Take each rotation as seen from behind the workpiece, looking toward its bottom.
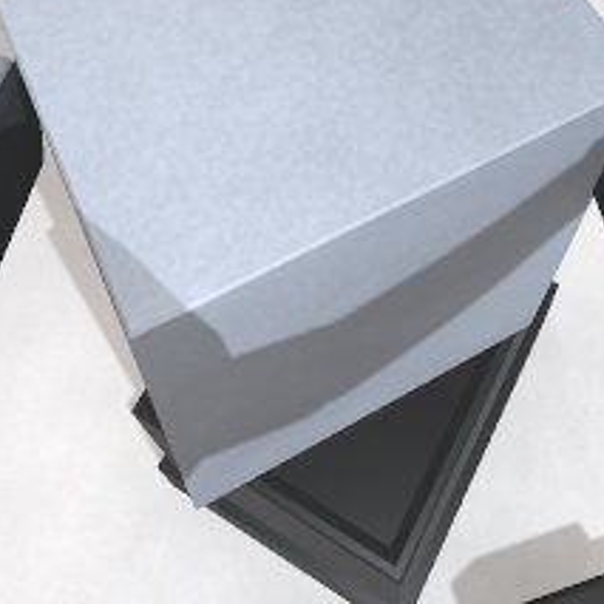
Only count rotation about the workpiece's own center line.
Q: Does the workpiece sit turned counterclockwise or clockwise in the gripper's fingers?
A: counterclockwise
